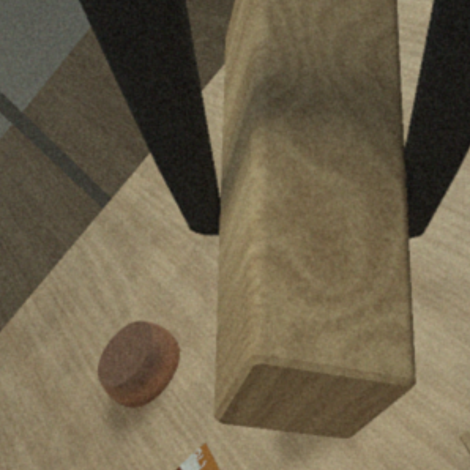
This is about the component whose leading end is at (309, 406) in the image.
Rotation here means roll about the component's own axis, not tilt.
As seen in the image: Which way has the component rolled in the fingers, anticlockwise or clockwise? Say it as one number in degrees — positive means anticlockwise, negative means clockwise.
-19.3
